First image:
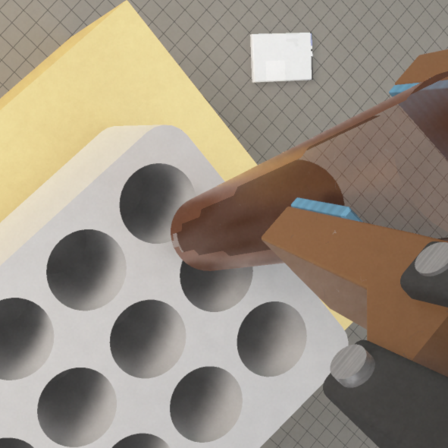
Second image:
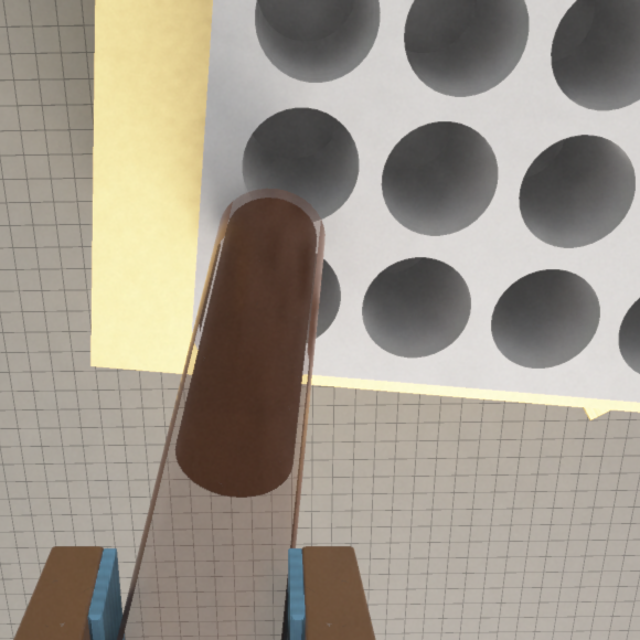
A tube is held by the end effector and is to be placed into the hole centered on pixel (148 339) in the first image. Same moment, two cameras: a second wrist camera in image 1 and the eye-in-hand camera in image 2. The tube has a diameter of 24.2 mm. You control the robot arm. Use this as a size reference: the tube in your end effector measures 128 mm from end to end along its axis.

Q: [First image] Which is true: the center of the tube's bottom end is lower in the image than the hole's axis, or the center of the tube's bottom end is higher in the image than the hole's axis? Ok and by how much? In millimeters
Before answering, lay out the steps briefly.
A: Leading end at [206, 233], hole at [148, 339]
Gap along the axis ≈ 4.3 mm
Pushed straight in, it lands at [201, 231]
Its miss has a component of 105.1 px toward the top of the picture
Scale that way ≈ 3.01 px/mm
Offset = 105.1 / 3.01 = 34.9 mm
Final answer: higher, 34.9 mm
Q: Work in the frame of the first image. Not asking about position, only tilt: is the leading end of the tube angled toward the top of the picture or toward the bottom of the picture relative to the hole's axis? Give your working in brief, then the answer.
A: Leading end at [206, 233]
50 mm back along its center line: [264, 216]
If it were straight, that would be at [285, 262]
The difference has a component of 46.1 px toward the top of the picture
At about 3.95 px/mm, that's 46.1 / 3.95 = 11.7 mm
Its back end leans asin(11.7 / 50) = 14° that way, so its leading end points toward the bottom of the picture
Final answer: down
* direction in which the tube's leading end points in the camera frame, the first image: [-0.11, 0.17, 0.98]
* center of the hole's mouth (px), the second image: [439, 180]
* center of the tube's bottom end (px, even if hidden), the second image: [272, 233]
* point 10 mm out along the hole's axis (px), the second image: [447, 193]
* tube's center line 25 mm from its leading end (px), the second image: [261, 298]
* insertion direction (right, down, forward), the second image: [0.00, -0.47, 0.88]
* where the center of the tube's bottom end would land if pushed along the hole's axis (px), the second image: [272, 227]
